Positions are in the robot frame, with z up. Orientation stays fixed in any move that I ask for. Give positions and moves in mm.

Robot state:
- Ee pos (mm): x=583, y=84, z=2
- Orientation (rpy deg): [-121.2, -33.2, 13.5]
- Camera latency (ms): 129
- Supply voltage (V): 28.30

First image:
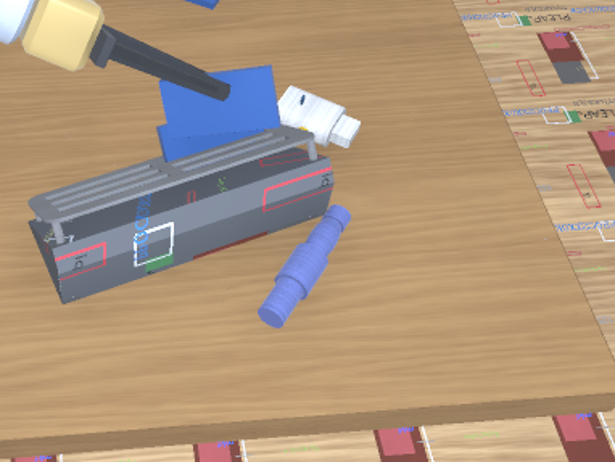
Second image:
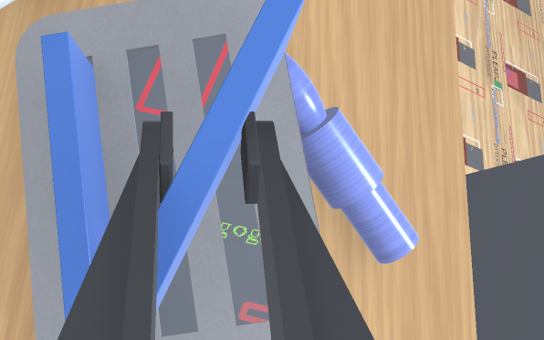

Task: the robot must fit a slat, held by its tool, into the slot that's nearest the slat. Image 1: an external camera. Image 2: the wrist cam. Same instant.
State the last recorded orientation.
[-121.2, -33.2, 13.5]
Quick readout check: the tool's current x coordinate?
583
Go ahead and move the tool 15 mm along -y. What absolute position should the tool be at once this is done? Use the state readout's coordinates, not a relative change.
x=583, y=69, z=2
